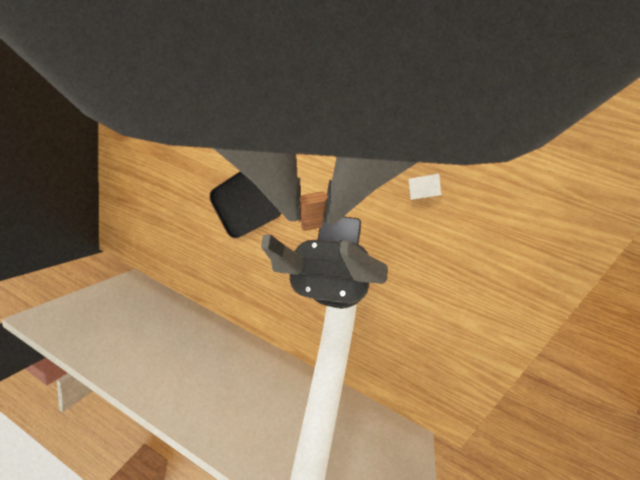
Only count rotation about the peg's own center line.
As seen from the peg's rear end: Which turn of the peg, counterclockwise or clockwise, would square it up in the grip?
clockwise
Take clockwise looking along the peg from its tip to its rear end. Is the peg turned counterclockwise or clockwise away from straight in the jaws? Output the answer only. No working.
clockwise
